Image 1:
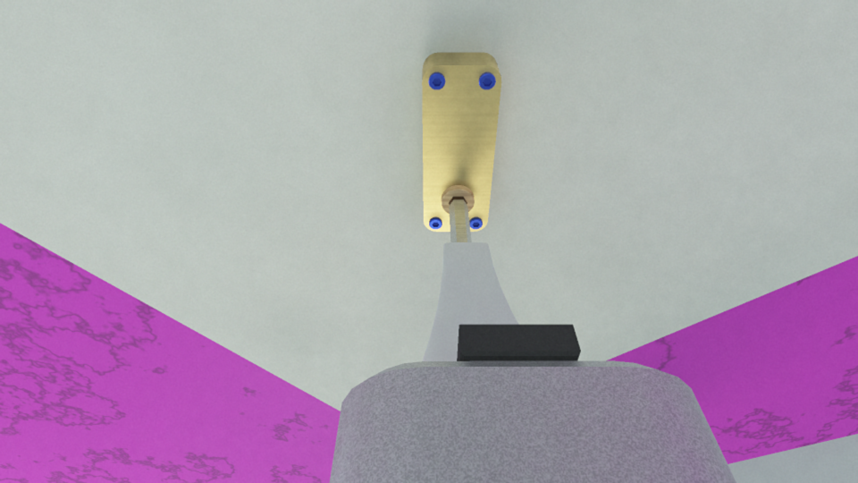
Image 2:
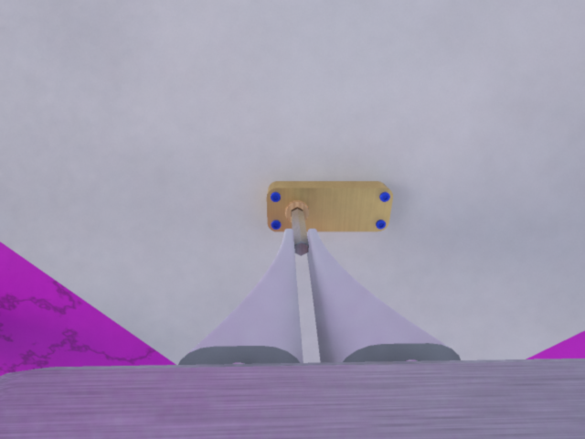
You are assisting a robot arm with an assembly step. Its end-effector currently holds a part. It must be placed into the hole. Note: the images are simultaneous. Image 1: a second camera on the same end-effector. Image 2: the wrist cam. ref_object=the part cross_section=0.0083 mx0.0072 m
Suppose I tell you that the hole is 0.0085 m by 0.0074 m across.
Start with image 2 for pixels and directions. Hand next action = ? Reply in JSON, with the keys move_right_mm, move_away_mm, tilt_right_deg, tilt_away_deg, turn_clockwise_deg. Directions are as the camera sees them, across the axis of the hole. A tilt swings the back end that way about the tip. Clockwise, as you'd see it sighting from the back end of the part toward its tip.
{"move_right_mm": 0.0, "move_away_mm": 0.0, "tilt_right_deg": 0, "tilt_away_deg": 0, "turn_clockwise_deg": 0}
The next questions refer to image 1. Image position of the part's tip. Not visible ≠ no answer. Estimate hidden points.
(458, 205)
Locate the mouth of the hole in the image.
(457, 203)
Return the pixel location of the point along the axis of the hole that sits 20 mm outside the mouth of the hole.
(460, 232)
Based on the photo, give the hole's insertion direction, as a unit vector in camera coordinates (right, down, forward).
[0.00, -0.65, 0.76]
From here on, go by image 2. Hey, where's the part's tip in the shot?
(297, 214)
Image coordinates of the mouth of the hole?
(297, 213)
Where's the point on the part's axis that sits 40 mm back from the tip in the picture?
(301, 247)
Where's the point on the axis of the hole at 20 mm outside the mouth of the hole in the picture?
(298, 227)
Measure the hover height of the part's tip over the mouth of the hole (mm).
2.0 mm
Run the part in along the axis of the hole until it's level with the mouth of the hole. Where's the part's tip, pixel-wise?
(297, 213)
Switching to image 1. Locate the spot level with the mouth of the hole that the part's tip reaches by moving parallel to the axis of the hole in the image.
(458, 203)
